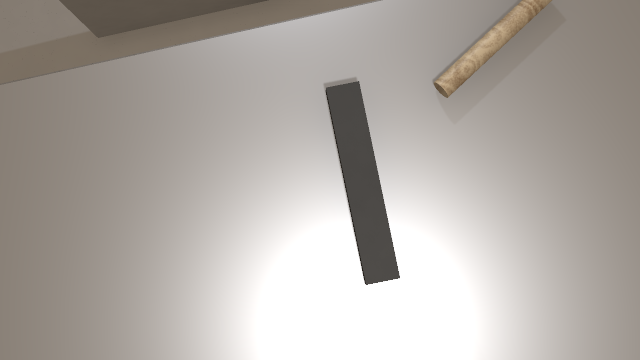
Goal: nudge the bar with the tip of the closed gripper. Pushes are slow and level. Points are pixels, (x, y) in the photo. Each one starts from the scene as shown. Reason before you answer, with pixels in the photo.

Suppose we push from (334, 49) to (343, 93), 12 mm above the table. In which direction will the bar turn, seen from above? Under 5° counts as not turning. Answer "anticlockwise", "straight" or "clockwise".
Center of mass: (362, 182)
The line of the push goes through the center of mass.
That leaves almost no lever to turn it.
Answer: straight

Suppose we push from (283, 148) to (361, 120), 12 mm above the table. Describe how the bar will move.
Center of mass: (362, 182)
Looking along the push, its line passes 55 mm left of the center of mass.
Pushing on the left turns it clockwise.
Answer: It slides, and turns clockwise by about 20° (seen from above).
